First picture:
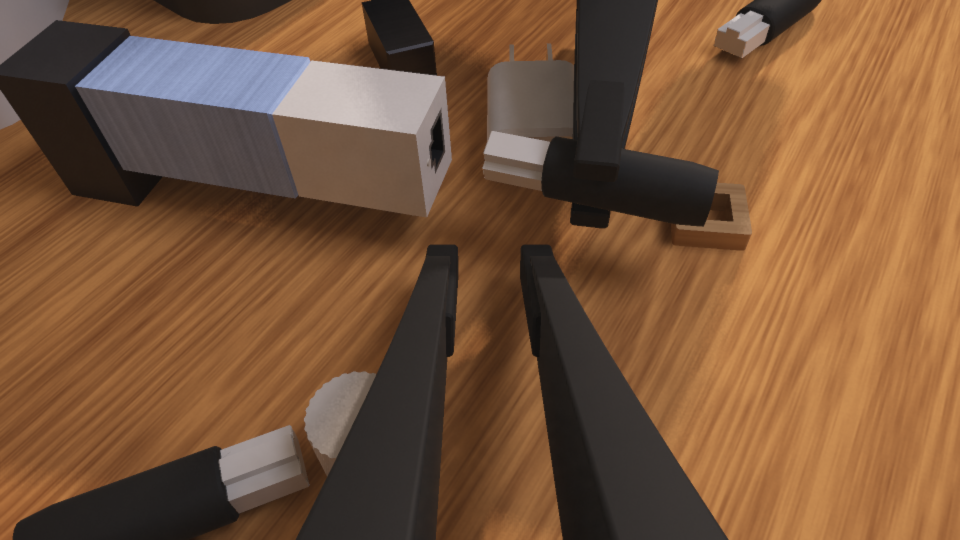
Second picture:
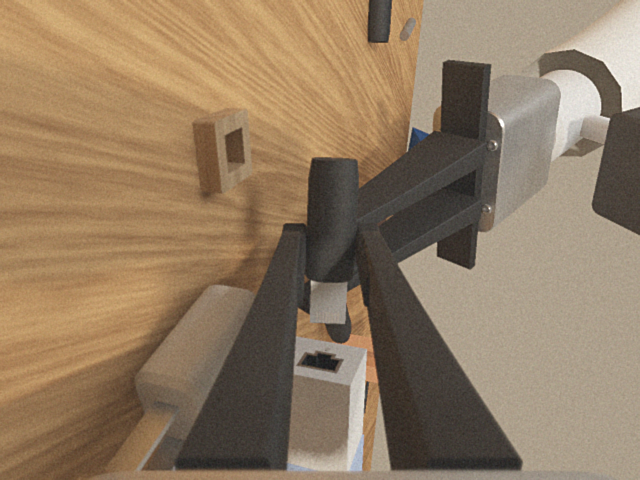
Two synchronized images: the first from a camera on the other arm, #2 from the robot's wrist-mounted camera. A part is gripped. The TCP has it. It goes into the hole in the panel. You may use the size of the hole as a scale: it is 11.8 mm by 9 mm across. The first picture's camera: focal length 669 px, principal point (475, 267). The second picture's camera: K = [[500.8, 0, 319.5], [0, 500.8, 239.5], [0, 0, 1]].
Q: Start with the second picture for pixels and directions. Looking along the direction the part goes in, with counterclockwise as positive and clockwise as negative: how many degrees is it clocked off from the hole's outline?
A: 18°
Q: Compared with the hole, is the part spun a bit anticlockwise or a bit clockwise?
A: anticlockwise
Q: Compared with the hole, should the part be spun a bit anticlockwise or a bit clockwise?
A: clockwise
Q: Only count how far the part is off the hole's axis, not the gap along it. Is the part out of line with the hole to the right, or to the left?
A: right
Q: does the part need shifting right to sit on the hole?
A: no
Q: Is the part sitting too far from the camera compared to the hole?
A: Yes
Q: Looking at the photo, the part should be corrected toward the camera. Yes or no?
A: Yes
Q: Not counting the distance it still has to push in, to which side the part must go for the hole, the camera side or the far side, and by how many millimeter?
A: To the camera side, 3 mm.
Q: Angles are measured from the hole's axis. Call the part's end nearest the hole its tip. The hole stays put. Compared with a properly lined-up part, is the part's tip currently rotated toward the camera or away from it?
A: The tip is rotated 4° toward the camera.
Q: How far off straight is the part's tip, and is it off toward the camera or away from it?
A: 4°, toward the camera
